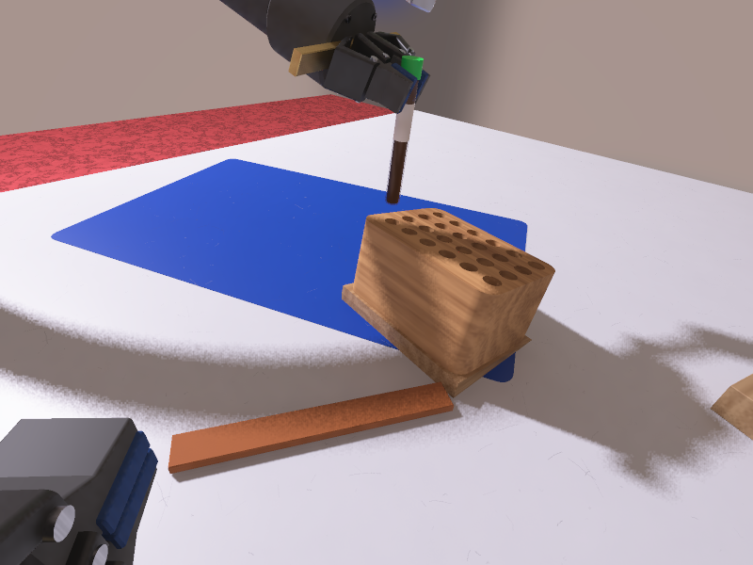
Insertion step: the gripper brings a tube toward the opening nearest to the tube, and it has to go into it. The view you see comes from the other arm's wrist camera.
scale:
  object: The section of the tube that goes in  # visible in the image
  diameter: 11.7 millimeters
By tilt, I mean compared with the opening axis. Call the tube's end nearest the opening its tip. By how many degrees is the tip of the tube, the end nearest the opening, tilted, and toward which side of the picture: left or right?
3.8° to the right
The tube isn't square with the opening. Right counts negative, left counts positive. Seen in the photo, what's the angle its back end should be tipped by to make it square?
-3.8°
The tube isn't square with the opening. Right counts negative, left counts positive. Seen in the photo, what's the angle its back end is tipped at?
3.8°
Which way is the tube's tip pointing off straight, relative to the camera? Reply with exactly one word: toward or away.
away
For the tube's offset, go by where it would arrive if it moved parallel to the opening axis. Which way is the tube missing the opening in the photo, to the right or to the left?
It's missing it to the left.
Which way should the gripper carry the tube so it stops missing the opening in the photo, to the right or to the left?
It should carry it to the right.
